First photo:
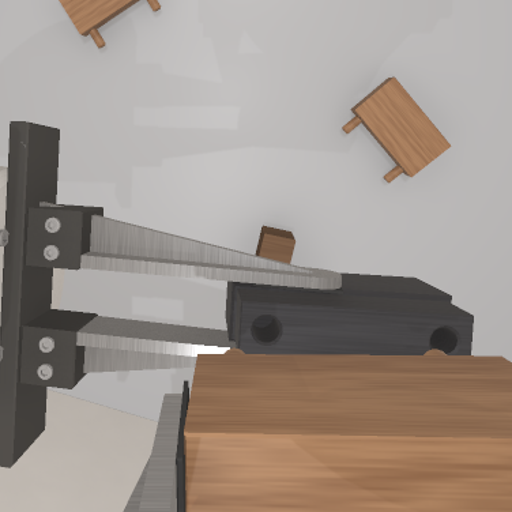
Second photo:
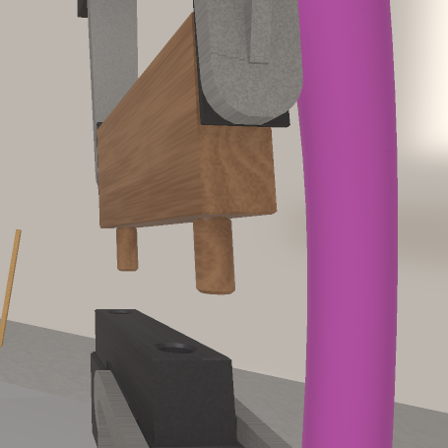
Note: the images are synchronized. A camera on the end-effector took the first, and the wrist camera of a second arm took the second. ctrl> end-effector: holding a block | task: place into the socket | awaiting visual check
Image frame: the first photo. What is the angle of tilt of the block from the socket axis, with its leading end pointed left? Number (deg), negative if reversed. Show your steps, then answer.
Leading end at [332, 361]
30 mm back along its center line: [370, 426]
If it were straight, that would be at [378, 429]
The difference has a component of 8.4 px left
At about 5.99 px/mm, that's 8.4 / 5.99 = 1.4 mm
Its back end leans asin(1.4 / 30) = 3° that way, so its leading end points right
Final answer: -3
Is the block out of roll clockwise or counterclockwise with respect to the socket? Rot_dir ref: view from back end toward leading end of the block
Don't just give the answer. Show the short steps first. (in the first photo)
Across its leading end, its midline runs from [221, 360] to [447, 361]
Matched to the socket, that would run from [221, 351] to [447, 370]
So it's rolled about 4° counterclockwise
Final answer: Counterclockwise
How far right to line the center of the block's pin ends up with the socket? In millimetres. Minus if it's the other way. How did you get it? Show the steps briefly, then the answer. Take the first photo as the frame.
Leading end at [332, 361], socket at [355, 335]
Gap along the axis ≈ 12.2 mm
Pushed straight in, it lands at [320, 342]
Its miss has a component of 35.2 px left
Scale that way ≈ 3.96 px/mm
Offset = 35.2 / 3.96 = 8.9 mm
Final answer: 8.9
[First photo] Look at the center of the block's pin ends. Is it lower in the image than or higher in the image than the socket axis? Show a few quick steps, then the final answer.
Leading end at [332, 361], socket at [355, 335]
Gap along the axis ≈ 12.2 mm
Pushed straight in, it lands at [320, 342]
Its miss has a component of 7.0 px down in the image
Scale that way ≈ 3.9 px/mm
Offset = 7.0 / 3.9 = 1.8 mm
Final answer: Lower
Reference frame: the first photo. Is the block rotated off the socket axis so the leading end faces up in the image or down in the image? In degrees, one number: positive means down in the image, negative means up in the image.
1
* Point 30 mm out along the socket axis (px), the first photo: [403, 387]
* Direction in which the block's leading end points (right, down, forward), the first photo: [0.07, -0.01, 1.00]
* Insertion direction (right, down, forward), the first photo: [0.02, -0.03, 1.00]
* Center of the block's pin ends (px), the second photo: [159, 278]
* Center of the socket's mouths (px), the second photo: [141, 325]
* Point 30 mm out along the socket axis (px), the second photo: [136, 208]
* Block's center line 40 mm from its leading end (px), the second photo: [153, 112]
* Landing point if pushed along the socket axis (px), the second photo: [162, 332]
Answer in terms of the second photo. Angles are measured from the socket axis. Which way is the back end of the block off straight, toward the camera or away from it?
Toward the camera, by 3°.
